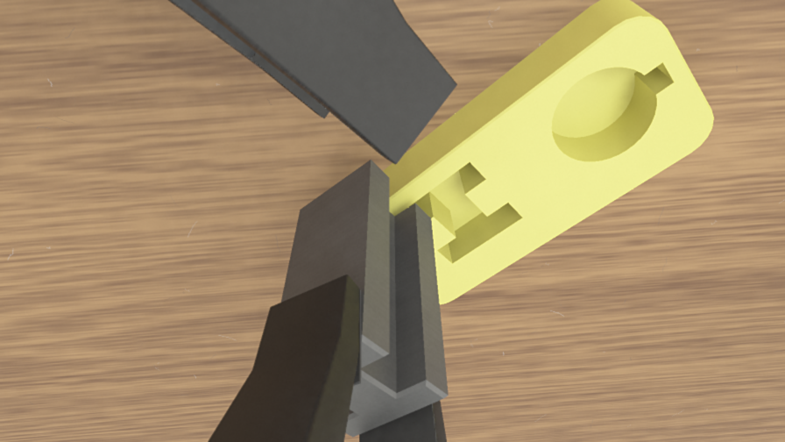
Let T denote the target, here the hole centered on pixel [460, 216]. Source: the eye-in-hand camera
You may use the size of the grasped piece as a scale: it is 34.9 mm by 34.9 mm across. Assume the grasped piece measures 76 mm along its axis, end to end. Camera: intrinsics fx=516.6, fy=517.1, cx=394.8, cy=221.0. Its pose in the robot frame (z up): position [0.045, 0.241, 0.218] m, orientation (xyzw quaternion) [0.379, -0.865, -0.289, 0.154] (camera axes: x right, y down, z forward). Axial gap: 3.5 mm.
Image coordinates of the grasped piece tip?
(366, 212)
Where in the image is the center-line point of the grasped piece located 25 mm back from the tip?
(363, 259)
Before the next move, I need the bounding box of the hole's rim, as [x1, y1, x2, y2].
[399, 167, 520, 259]
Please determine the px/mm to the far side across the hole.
2.0
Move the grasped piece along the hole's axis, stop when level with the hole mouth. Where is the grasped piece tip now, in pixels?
(366, 206)
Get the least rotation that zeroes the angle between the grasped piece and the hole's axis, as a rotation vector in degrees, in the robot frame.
[3, 0, 0]
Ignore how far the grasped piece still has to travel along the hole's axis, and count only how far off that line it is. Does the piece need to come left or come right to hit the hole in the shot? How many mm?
Right, 36 mm
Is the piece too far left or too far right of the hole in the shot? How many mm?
Left, 36 mm
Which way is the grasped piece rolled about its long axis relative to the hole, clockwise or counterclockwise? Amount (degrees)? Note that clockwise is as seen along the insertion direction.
2° clockwise
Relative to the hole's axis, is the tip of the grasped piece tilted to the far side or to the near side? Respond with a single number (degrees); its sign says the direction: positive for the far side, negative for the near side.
-2
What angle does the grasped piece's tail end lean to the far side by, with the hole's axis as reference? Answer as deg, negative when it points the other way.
+2
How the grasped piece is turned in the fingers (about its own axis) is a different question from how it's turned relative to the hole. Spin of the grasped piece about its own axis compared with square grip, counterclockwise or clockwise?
Counterclockwise
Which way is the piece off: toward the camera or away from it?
Toward the camera, 10 mm.
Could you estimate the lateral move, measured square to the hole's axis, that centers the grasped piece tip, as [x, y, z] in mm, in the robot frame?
[-28.9, -23.3, 0.0]
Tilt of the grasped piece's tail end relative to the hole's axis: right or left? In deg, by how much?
3° left
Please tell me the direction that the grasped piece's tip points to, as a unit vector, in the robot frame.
[0.01, -0.06, -1.00]
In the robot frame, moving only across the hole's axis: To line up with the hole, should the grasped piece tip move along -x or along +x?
-x
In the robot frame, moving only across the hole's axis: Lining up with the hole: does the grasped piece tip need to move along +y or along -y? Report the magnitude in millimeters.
23 mm -y
